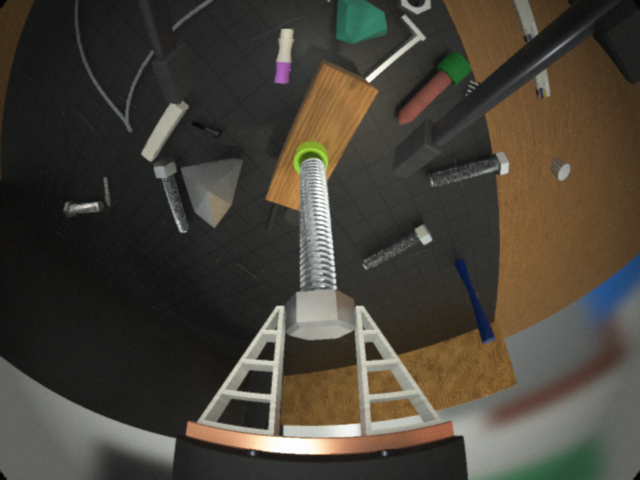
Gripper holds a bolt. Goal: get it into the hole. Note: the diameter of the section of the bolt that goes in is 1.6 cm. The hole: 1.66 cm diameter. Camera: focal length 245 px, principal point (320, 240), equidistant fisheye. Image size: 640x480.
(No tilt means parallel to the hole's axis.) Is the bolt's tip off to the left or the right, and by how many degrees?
The left, 3°
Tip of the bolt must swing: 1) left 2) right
2
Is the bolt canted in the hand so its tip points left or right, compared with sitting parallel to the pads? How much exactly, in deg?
Left, 3°
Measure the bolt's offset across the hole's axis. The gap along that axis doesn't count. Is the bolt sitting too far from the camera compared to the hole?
No
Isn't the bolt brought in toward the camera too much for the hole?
Yes
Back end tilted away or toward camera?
away
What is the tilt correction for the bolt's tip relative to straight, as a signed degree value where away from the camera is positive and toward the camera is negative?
+10°
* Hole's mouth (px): (310, 164)
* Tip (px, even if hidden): (312, 167)
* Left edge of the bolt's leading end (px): (301, 167)
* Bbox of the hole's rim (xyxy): [298, 152, 323, 174]
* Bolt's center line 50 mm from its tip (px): (315, 229)
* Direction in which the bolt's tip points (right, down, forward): [-0.05, -0.81, 0.58]
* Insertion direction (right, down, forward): [0.00, -0.70, 0.71]
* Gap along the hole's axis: 9.0 mm
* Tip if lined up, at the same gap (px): (310, 170)
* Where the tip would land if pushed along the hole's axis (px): (313, 161)
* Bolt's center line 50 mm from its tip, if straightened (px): (310, 217)
